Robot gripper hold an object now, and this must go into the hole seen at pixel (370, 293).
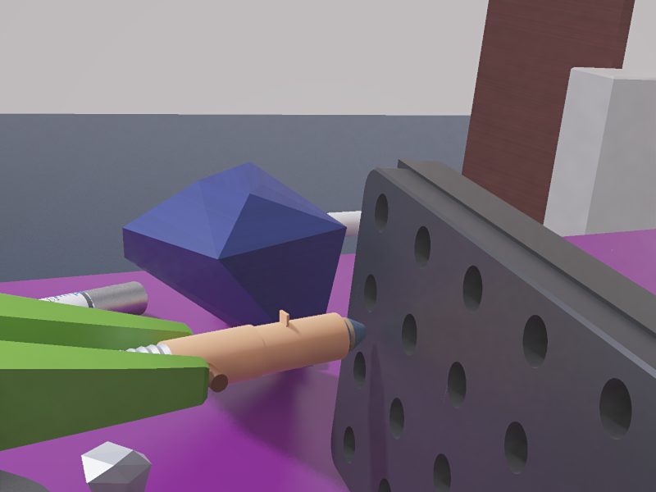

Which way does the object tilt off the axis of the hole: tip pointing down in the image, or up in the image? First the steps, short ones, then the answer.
Tip at (362, 331)
30 mm back along its center line: (269, 348)
If it were straight, that would be at (259, 329)
The difference has a component of 18.6 px down in the image
At about 3.68 px/mm, that's 18.6 / 3.68 = 5.1 mm
Its rear end leans asin(5.1 / 30) = 10° that way, so its tip points up in the image
Answer: up
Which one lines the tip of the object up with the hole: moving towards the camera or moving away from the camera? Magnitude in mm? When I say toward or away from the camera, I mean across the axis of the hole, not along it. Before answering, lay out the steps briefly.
Tip at (362, 331), hole at (370, 293)
Gap along the axis ≈ 3.5 mm
Pushed straight in, it lands at (374, 331)
Its miss has a component of 4.8 px towards the camera
Scale that way ≈ 1.17 px/mm
Offset = 4.8 / 1.17 = 4.1 mm
Answer: away, 4.1 mm
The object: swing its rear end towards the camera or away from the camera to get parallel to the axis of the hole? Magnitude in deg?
away, 13°
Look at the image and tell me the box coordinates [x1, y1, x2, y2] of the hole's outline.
[364, 274, 376, 312]
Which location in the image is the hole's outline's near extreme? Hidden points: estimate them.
(376, 292)
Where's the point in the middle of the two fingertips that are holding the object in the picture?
(198, 362)
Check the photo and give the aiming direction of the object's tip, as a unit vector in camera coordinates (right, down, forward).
[0.86, -0.12, 0.50]
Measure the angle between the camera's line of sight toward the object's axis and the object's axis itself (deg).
59°
